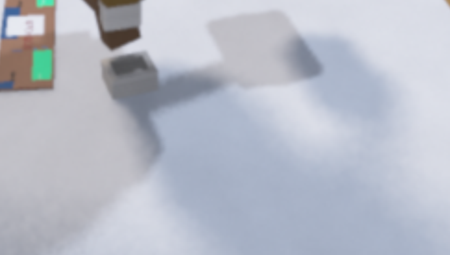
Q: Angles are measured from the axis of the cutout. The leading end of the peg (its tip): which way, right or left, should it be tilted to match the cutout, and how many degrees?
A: Left, 9°

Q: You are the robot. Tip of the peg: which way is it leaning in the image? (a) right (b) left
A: a

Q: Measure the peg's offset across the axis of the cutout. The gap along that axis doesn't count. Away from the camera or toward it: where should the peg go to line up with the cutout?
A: Toward it

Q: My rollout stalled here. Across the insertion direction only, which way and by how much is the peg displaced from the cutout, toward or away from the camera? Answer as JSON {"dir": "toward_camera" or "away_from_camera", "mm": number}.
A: {"dir": "away_from_camera", "mm": 4.5}

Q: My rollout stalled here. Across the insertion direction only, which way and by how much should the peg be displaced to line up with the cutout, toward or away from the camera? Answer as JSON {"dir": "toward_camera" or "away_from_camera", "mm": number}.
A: {"dir": "toward_camera", "mm": 4.5}

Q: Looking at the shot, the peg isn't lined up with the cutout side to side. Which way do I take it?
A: Right

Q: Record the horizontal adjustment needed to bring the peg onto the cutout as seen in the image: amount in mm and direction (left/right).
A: 3.1 mm right

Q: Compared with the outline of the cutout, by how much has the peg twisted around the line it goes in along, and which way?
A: Anticlockwise, 9°.

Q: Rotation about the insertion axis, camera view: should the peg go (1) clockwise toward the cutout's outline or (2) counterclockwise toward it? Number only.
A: 1

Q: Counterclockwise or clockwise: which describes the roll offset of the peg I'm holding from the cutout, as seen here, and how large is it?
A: Counterclockwise, 9°.
